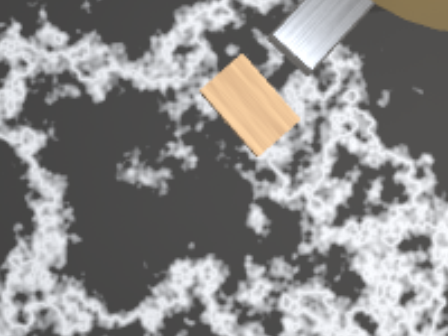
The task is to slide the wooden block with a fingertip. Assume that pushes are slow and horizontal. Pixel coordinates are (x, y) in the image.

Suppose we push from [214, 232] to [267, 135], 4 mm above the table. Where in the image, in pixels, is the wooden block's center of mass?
[249, 106]

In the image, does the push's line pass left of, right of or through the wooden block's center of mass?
Right of it

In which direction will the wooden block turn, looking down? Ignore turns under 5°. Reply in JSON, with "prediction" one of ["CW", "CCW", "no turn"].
{"prediction": "CCW"}
